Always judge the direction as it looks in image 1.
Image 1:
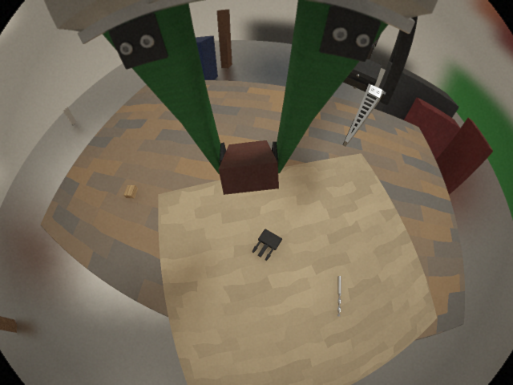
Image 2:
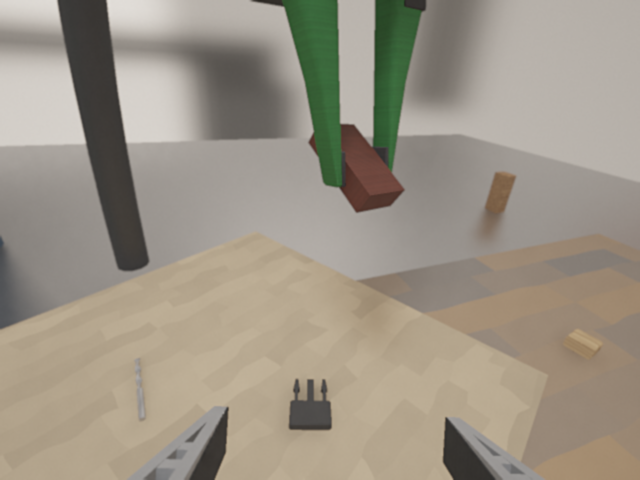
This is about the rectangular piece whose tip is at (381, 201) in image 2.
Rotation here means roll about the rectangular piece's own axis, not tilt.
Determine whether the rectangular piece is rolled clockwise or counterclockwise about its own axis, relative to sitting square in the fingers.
counterclockwise

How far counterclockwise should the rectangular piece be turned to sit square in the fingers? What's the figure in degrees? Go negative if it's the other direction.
-5.2

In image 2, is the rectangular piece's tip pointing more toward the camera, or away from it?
toward
